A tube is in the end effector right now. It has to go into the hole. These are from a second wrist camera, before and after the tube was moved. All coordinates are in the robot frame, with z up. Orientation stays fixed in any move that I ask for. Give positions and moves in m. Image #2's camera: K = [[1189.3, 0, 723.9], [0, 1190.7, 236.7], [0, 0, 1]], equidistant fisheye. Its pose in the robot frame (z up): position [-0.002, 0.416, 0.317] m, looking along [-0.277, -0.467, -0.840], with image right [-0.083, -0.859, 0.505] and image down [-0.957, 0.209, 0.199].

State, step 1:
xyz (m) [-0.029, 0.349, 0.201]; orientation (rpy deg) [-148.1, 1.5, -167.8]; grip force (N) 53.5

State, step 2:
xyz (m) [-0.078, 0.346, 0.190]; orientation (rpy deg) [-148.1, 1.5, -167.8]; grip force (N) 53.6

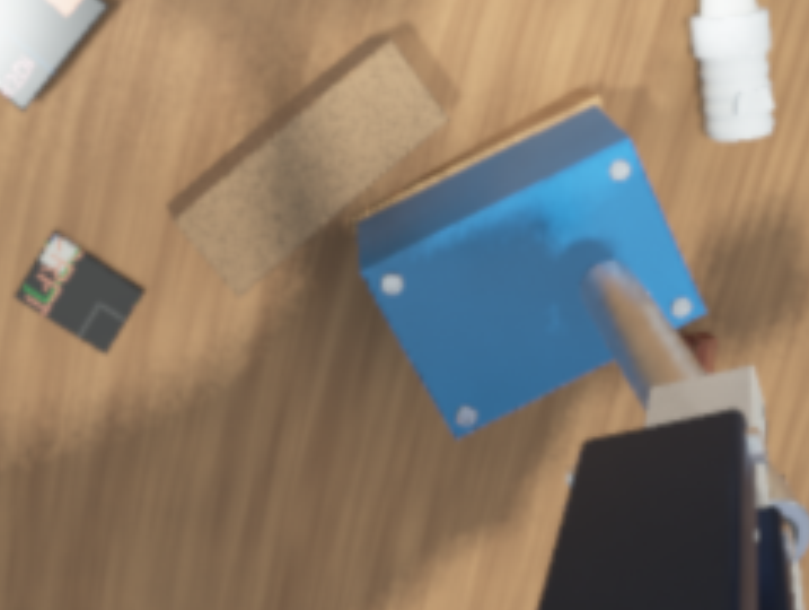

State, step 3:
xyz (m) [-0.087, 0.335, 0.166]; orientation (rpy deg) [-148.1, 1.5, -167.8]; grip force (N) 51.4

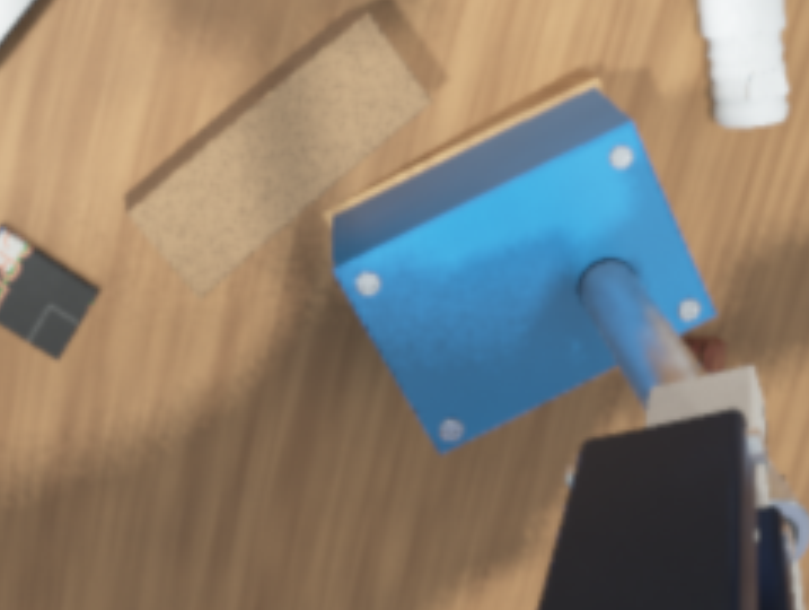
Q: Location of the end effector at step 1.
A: [-0.029, 0.349, 0.201]
